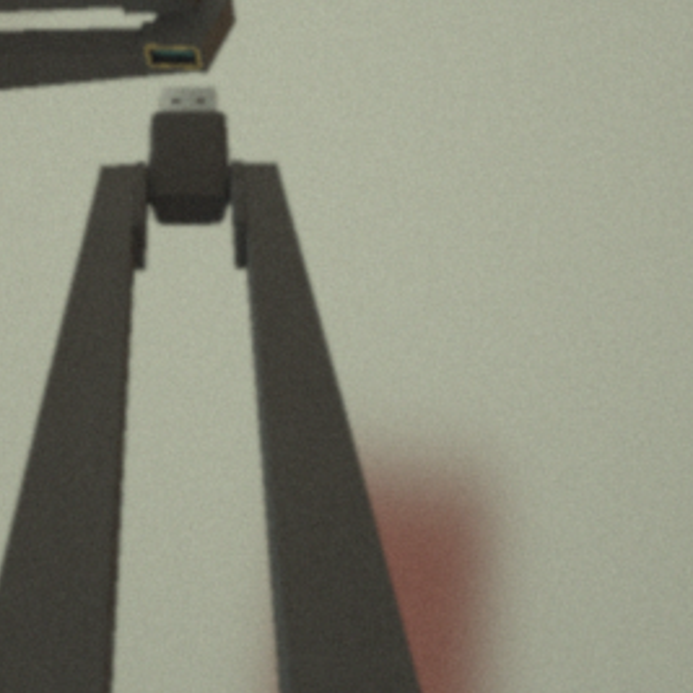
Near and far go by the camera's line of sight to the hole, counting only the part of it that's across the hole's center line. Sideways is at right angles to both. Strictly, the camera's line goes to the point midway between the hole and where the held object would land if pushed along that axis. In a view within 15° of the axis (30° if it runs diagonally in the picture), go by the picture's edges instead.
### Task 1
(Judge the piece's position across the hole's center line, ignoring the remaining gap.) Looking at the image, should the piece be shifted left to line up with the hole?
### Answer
Yes
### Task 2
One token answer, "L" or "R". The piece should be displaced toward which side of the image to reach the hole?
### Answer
L
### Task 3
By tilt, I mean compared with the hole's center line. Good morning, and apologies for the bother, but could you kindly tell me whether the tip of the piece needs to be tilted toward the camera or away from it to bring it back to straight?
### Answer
Toward
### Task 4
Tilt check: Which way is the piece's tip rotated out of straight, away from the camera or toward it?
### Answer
The tip is rotated 12° away from the camera.
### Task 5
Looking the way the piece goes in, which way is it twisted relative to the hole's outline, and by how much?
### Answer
Clockwise, 9°
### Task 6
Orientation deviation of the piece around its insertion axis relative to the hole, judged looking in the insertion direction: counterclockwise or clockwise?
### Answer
clockwise
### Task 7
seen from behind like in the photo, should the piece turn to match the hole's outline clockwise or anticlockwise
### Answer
anticlockwise
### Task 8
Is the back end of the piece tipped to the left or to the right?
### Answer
right
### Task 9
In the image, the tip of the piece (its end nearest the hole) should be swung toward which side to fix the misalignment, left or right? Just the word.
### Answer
right
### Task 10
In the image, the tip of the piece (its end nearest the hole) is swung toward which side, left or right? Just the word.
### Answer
left
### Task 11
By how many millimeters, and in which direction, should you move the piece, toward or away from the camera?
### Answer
4.5 mm away from the camera
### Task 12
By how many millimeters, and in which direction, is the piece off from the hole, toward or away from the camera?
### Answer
4.5 mm toward the camera
